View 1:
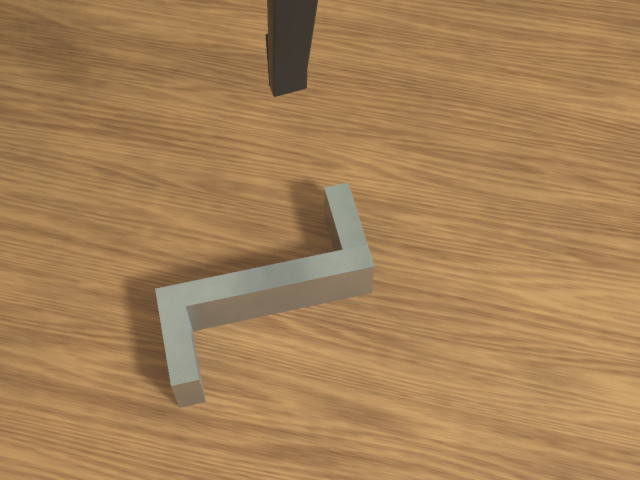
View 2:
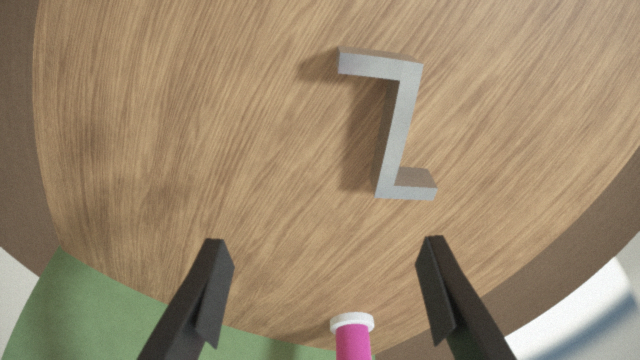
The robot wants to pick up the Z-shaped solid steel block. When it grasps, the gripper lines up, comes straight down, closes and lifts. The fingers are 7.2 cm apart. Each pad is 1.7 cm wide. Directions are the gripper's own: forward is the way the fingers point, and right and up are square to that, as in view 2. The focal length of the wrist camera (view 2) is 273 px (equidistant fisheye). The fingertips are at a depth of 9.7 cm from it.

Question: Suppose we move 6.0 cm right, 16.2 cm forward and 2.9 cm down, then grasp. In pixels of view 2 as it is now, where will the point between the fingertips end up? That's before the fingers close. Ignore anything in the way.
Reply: (387, 128)

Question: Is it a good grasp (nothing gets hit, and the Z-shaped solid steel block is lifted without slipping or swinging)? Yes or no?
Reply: Yes

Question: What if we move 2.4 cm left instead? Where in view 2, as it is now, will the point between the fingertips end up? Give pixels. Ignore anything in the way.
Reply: (259, 254)

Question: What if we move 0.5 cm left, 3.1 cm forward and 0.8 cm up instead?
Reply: (312, 185)

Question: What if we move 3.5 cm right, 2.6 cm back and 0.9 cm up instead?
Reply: (443, 298)

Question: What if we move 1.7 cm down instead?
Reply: (324, 279)

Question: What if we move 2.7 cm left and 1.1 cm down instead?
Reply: (257, 270)

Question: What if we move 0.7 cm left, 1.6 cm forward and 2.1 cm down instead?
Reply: (308, 256)

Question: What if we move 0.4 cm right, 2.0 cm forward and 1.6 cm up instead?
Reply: (334, 187)

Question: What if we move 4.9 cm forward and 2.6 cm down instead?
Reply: (324, 213)
